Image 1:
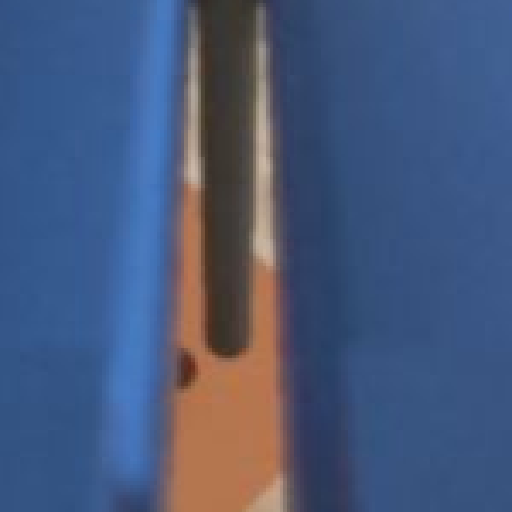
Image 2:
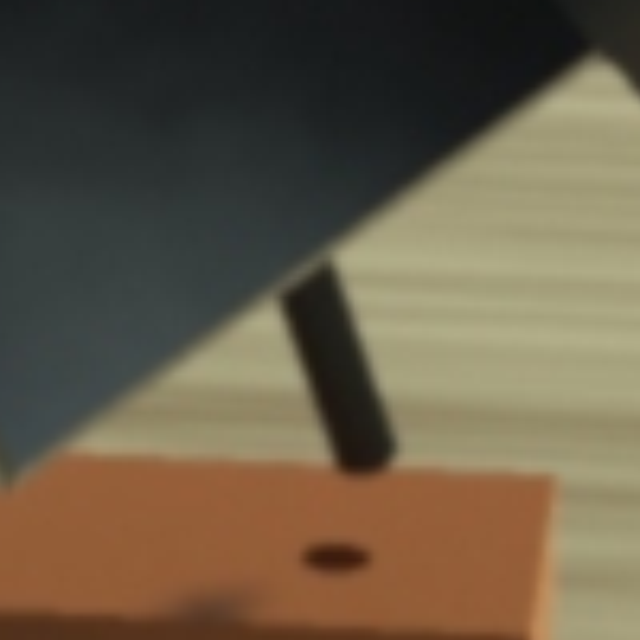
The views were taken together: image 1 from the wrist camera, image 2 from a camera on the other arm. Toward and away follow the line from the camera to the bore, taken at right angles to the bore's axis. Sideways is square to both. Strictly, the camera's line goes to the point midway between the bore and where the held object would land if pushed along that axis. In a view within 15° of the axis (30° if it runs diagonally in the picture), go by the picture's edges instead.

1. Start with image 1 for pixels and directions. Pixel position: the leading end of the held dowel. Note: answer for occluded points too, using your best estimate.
x=227, y=339
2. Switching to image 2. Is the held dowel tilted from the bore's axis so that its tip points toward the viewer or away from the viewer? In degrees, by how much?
away, 15 deg
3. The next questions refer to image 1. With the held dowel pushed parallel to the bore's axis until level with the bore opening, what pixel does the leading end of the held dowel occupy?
x=203, y=369
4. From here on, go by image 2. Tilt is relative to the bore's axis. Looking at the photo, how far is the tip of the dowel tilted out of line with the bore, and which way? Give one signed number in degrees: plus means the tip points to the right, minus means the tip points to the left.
16°
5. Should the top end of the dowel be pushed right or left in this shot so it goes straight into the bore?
Right.
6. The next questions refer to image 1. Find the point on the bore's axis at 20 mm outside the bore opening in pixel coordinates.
x=261, y=255
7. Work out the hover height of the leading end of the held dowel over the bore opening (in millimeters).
6 mm
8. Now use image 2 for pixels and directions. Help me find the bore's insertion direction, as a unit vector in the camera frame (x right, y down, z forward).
[0.01, 0.89, 0.45]
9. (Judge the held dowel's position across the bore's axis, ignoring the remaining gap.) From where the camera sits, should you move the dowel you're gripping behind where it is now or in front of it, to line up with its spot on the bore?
In front
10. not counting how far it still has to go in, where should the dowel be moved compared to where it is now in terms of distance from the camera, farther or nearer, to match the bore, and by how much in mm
nearer, 2 mm
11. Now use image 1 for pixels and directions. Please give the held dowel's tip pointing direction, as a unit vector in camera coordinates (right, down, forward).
[0.00, 0.65, 0.76]
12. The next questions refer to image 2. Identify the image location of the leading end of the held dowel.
x=369, y=461
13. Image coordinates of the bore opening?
x=335, y=558
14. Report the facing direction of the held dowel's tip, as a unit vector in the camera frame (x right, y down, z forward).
[0.29, 0.72, 0.63]
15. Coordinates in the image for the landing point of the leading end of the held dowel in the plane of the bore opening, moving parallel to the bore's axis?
x=368, y=546
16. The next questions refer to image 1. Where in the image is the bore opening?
x=174, y=366
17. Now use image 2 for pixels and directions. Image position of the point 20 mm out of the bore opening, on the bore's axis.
x=337, y=259
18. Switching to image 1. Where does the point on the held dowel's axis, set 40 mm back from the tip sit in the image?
x=227, y=60
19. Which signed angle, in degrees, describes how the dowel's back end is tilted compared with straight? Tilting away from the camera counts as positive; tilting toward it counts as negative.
-14°
